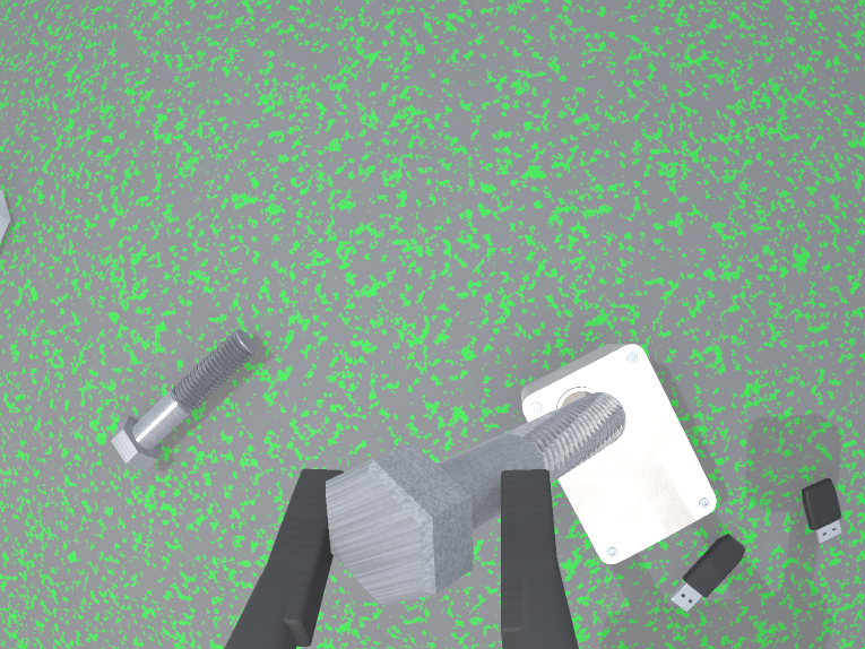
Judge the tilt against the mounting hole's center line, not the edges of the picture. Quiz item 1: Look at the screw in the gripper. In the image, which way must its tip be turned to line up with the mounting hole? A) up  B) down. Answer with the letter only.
B

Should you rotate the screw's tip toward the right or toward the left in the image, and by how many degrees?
Toward the left, 31°

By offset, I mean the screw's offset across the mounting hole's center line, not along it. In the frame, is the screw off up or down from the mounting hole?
up
